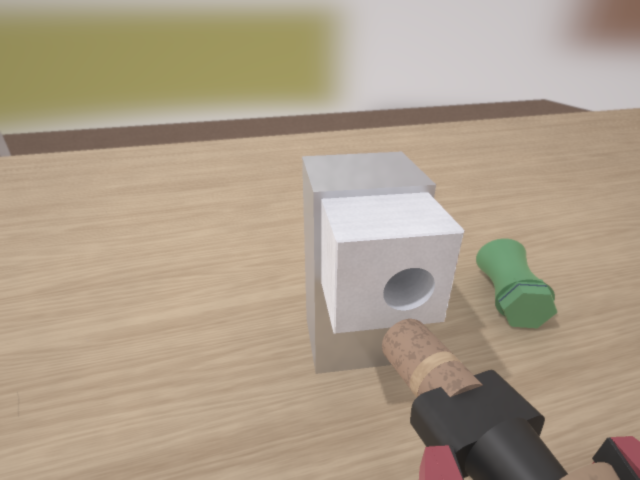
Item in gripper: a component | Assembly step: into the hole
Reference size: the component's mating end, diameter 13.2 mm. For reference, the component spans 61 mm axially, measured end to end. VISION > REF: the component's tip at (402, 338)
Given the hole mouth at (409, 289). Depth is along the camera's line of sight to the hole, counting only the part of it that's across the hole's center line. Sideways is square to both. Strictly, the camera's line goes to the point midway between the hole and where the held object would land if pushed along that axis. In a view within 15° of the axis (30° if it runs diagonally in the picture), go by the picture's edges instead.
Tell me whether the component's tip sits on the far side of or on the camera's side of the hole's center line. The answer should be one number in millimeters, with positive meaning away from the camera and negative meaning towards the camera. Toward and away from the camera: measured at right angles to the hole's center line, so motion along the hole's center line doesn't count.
6

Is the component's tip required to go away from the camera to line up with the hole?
No

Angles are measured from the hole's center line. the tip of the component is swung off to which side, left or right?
left

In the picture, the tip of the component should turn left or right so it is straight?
right
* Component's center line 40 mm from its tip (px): (521, 475)
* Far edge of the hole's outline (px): (417, 307)
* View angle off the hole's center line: 44°
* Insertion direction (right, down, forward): [-0.14, -0.51, 0.85]
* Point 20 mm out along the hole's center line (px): (438, 342)
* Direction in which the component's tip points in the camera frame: [-0.35, -0.40, 0.85]

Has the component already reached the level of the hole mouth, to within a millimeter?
No
